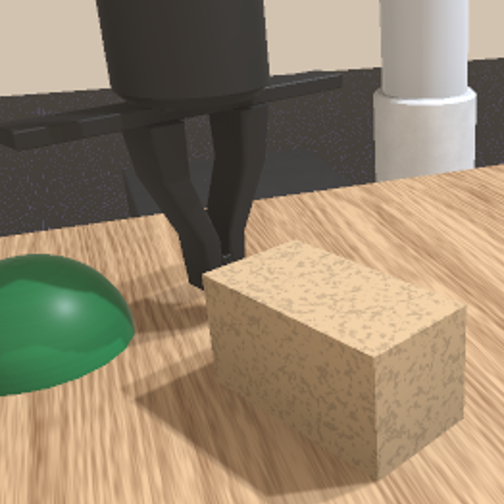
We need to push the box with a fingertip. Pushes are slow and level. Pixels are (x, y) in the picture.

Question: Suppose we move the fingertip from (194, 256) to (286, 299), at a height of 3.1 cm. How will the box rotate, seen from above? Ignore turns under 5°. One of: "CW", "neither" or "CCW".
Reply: neither
